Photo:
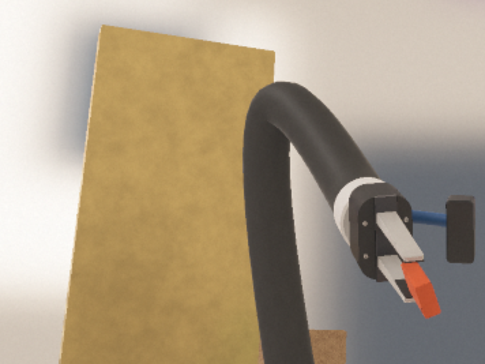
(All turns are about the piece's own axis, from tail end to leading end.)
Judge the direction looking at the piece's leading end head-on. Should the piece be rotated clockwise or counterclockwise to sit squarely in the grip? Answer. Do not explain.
Clockwise
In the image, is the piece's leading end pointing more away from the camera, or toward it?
Toward
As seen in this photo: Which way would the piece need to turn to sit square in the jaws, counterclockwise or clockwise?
Clockwise
